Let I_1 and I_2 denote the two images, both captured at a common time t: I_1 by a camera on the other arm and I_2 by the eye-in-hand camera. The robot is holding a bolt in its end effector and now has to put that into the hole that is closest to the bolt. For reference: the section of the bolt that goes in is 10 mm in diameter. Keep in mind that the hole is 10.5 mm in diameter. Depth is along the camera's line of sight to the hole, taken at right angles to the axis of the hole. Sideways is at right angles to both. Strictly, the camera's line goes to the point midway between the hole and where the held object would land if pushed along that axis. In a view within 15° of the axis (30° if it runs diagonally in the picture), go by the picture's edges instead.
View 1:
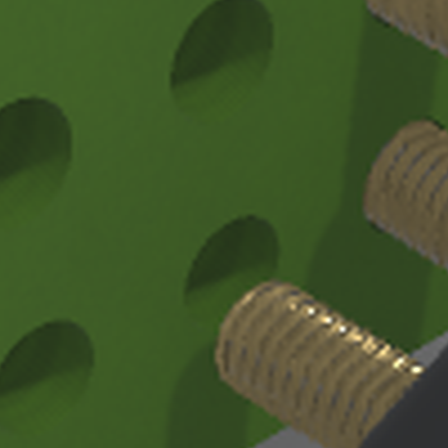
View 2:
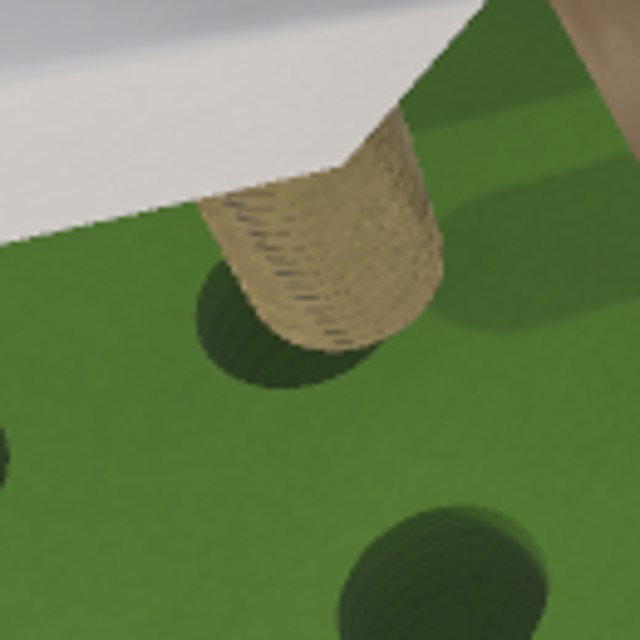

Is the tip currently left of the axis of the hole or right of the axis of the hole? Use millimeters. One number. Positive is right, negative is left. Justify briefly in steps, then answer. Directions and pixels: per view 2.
Tip at (350, 272), hole at (301, 302)
Gap along the axis ≈ 4.7 mm
Pushed straight in, it lands at (359, 302)
Its miss has a component of 55.6 px right
Scale that way ≈ 20.02 px/mm
Offset = 55.6 / 20.02 = 2.8 mm
Final answer: +2.8

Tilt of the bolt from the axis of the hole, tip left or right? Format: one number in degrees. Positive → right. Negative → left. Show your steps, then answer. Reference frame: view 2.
Tip at (350, 272)
10 mm back along its center line: (321, 204)
If it were straight, that would be at (331, 203)
The difference has a component of 9.7 px left
At about 21.81 px/mm, that's 9.7 / 21.81 = 0.4 mm
Its rear end leans asin(0.4 / 10) = 2° that way, so its tip points right
Final answer: +2
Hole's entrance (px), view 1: (232, 274)
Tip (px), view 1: (256, 333)
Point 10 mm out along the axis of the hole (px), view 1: (311, 329)
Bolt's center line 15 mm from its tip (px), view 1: (380, 410)
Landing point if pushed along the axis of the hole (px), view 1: (219, 307)
